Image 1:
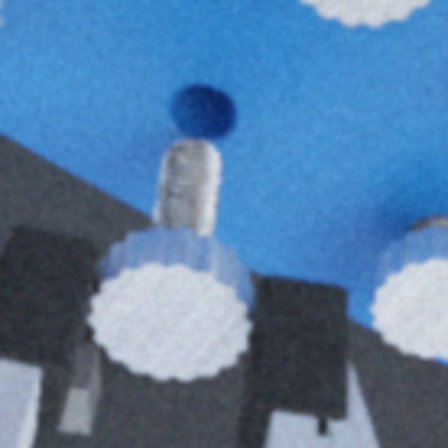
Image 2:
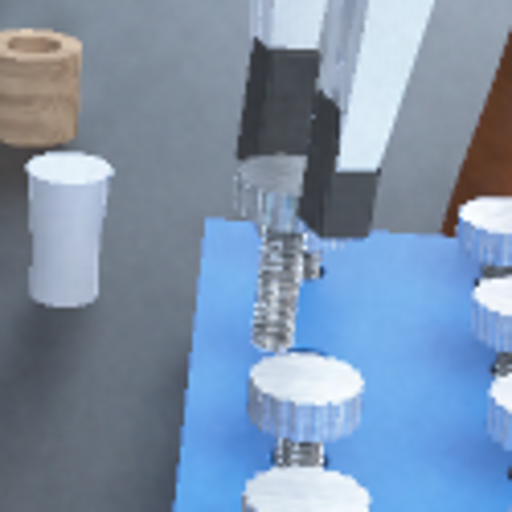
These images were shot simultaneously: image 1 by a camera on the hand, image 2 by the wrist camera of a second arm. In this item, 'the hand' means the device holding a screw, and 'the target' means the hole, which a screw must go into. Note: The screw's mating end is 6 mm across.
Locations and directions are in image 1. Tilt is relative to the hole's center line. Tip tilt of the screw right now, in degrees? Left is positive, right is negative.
+1.9°

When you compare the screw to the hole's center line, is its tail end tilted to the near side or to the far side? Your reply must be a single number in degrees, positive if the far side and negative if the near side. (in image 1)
-1.0

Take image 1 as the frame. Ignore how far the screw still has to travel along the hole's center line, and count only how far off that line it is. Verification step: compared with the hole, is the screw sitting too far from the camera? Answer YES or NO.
YES

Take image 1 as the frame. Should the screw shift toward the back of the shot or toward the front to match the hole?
Toward the front

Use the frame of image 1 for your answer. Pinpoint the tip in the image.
(192, 160)

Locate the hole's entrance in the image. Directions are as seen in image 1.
(201, 114)

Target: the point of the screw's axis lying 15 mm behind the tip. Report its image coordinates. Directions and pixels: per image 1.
(179, 251)

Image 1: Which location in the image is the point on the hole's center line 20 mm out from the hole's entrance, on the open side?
(177, 237)

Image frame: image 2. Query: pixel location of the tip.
(271, 343)

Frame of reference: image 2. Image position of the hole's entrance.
(299, 355)

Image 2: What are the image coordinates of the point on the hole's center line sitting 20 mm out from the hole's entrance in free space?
(311, 222)

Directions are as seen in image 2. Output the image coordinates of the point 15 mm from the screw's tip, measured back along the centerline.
(283, 244)

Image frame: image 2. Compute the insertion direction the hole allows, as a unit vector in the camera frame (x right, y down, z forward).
[-0.07, 0.93, 0.37]

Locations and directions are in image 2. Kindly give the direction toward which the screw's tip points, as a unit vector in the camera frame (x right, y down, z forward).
[-0.10, 0.91, 0.39]

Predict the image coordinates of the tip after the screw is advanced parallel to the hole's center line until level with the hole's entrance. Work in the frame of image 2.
(270, 358)

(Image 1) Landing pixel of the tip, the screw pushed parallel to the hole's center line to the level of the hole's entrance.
(194, 147)
